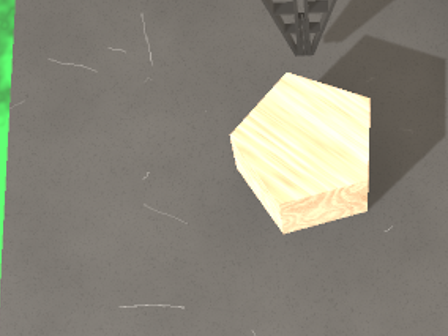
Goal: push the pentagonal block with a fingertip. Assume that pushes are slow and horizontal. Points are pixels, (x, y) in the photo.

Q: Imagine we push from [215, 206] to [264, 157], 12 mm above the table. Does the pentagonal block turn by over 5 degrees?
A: Yes
